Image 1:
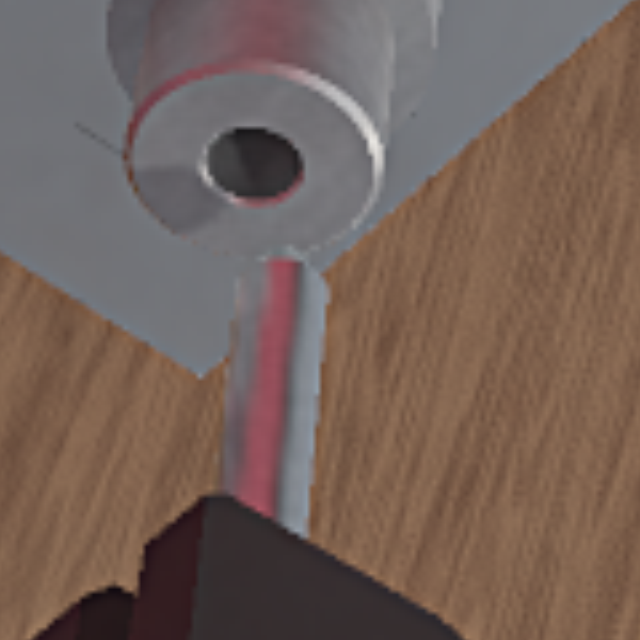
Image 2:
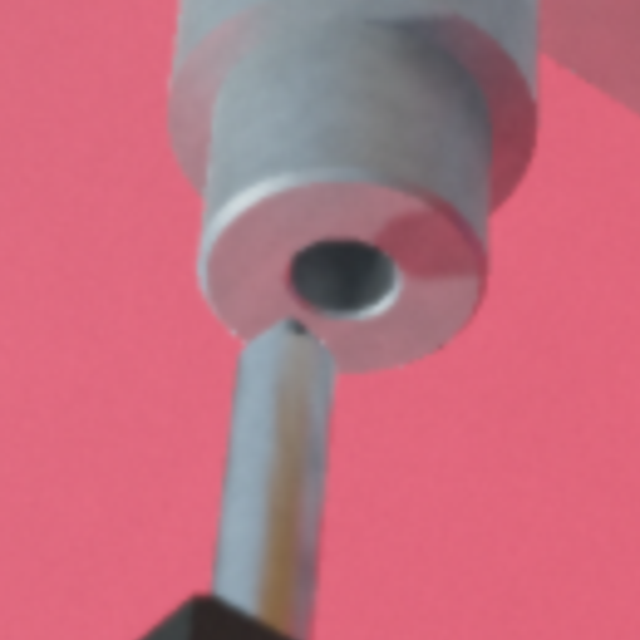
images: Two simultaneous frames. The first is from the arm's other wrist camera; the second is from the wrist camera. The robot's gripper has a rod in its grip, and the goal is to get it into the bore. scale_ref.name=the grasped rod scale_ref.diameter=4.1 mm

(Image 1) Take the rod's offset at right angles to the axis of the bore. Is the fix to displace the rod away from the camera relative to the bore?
No

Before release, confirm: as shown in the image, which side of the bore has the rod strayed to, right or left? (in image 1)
Right

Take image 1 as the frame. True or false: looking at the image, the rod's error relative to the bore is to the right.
True

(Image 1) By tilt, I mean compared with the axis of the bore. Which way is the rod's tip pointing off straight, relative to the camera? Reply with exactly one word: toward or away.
toward

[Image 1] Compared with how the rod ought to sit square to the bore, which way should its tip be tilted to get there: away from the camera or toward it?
Away from the camera
